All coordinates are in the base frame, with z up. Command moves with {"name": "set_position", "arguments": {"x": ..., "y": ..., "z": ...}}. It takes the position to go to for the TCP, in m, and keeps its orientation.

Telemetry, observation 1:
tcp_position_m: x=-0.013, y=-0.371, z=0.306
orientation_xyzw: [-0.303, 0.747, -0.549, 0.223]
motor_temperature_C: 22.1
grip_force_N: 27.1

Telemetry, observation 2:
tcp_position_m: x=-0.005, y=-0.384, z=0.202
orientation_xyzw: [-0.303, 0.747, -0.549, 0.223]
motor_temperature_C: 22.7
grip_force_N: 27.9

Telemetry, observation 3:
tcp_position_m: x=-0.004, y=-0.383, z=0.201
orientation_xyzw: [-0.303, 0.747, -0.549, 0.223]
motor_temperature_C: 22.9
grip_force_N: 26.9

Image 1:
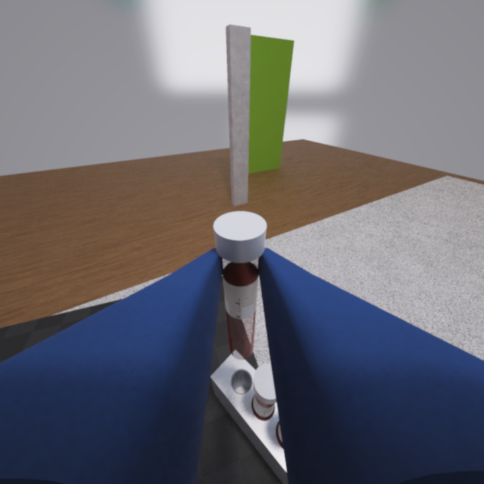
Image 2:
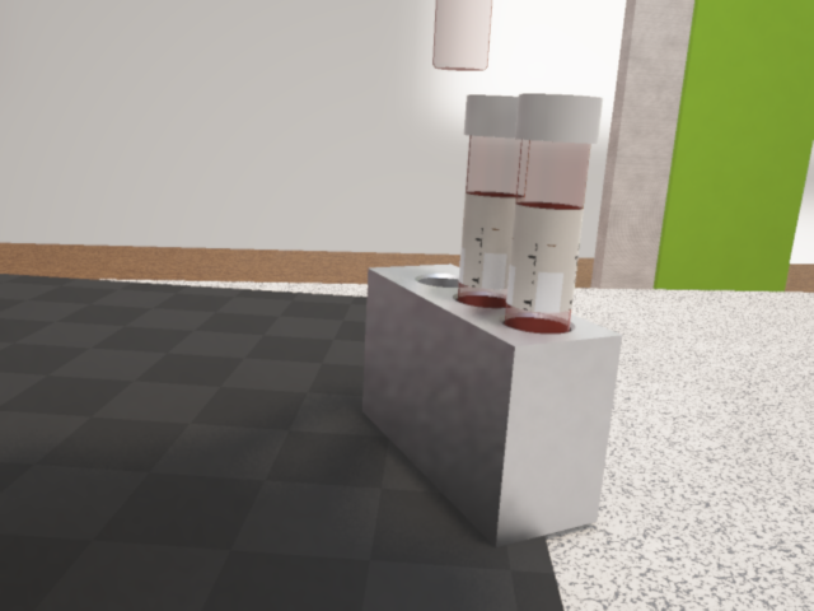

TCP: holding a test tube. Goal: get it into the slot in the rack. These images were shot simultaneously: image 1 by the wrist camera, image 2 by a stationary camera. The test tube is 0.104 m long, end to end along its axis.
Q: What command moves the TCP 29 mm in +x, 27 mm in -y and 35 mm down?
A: {"name": "set_position", "arguments": {"x": 0.025, "y": -0.410, "z": 0.166}}
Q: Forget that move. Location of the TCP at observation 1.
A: x=-0.013, y=-0.371, z=0.306
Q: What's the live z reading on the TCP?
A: 0.201 m
